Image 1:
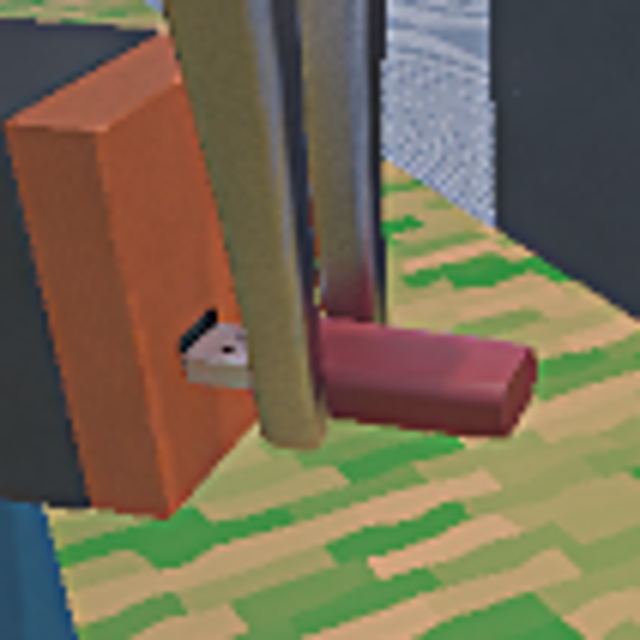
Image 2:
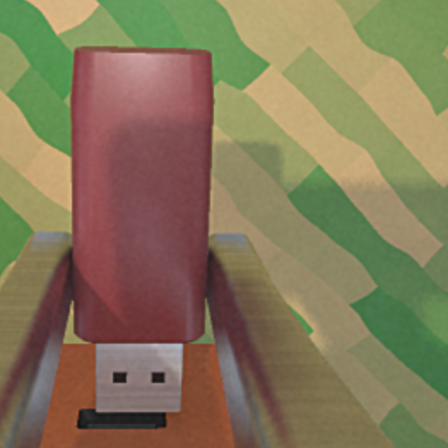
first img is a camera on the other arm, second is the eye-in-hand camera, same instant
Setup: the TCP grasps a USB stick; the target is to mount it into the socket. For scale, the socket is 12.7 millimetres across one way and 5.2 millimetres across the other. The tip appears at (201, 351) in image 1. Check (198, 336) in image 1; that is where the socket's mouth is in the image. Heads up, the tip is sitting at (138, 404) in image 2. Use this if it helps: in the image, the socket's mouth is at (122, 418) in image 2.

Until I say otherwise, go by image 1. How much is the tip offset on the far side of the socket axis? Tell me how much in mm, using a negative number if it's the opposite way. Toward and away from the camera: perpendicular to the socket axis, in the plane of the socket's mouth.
-1
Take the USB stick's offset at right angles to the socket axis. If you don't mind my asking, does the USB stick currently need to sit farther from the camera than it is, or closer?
farther
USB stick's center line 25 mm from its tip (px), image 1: (354, 371)
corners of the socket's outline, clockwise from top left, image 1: (176, 339), (214, 304), (219, 334), (182, 370)
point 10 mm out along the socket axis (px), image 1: (258, 344)
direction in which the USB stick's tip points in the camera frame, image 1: [-0.96, -0.16, 0.22]
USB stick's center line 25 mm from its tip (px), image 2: (140, 241)
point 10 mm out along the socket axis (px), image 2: (122, 355)
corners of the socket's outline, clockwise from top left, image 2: (79, 408), (165, 408), (166, 428), (75, 429)
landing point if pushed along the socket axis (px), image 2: (138, 413)
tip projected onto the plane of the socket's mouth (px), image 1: (193, 350)
